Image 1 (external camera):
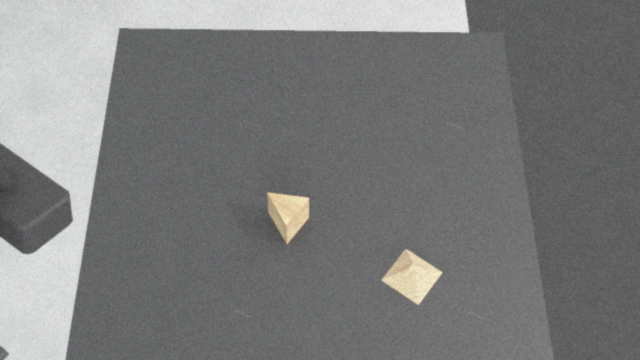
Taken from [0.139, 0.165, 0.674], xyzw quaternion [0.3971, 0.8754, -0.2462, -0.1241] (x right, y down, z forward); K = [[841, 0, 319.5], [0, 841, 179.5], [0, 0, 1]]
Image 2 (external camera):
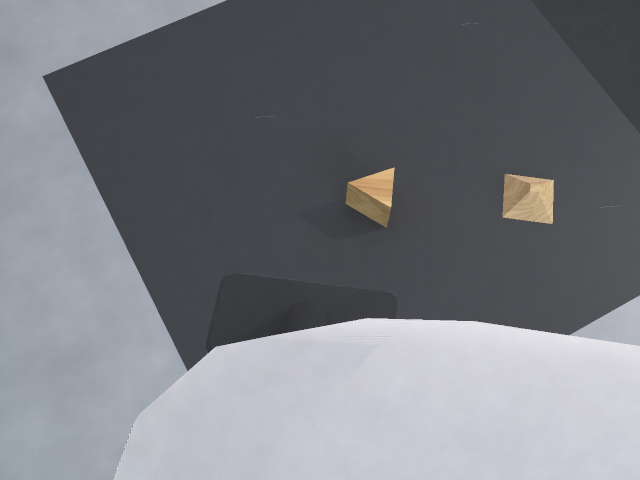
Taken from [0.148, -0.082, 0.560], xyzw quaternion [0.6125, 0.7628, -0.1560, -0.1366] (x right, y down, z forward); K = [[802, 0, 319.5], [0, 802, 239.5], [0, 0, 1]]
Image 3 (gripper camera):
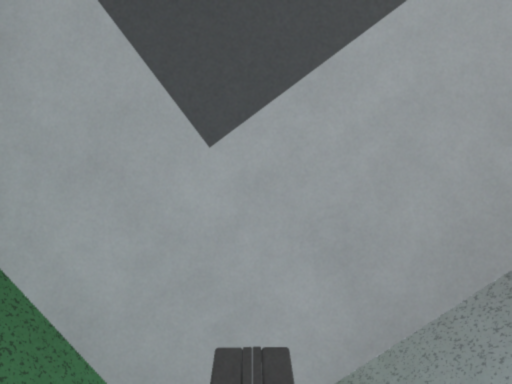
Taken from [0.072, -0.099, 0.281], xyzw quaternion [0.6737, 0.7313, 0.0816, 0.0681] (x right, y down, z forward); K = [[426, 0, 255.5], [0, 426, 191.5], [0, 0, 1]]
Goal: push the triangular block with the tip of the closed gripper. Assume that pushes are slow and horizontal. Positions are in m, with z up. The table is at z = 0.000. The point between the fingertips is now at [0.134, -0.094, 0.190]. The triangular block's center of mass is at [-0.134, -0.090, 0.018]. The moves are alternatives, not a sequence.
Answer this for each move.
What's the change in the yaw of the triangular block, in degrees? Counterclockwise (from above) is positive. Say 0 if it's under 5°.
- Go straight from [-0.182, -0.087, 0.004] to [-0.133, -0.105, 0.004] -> 19
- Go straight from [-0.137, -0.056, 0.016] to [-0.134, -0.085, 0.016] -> 0
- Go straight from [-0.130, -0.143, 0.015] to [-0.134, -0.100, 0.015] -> 0
